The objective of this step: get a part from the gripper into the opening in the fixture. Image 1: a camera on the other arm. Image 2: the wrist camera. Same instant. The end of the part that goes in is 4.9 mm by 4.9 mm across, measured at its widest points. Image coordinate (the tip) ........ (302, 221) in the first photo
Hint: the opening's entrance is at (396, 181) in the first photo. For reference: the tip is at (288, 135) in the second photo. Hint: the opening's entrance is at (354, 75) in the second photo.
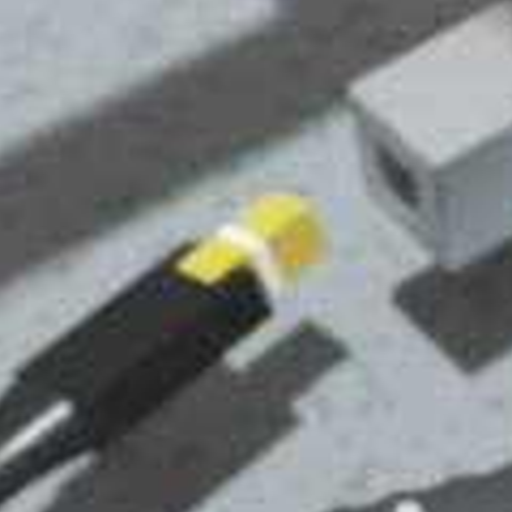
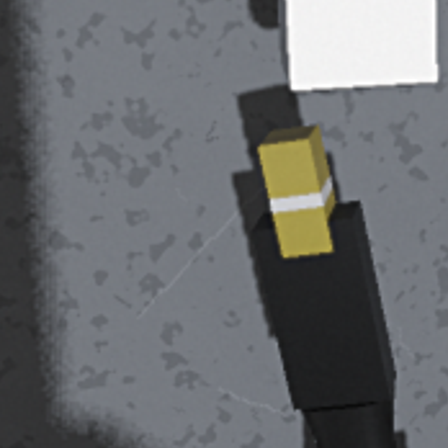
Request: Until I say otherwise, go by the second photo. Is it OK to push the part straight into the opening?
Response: Not yet. Tilt the part's tail end 9° left, pivoting on its tip. Twist it 18° clockwise, as seen from its tail end. Shift the part 0.63 cm right and 0.44 cm toward the camera. Then guide it straight in.
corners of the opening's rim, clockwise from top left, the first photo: (373, 139), (413, 175), (419, 223), (380, 187)
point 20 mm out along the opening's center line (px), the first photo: (191, 298)
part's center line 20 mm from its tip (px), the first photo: (123, 359)
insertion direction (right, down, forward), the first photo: [0.76, -0.41, 0.50]
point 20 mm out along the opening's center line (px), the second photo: (362, 285)
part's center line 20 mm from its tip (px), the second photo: (331, 326)
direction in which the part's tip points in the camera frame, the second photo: [-0.18, -0.95, -0.26]
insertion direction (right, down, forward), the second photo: [-0.02, -0.97, -0.22]
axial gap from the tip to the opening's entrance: 0.63 cm
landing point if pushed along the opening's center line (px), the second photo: (285, 69)
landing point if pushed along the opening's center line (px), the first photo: (362, 186)
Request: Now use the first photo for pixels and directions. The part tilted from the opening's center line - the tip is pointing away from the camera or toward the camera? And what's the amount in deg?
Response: 6° away
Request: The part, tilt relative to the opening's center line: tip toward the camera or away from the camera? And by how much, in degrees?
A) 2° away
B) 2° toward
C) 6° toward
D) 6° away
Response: D
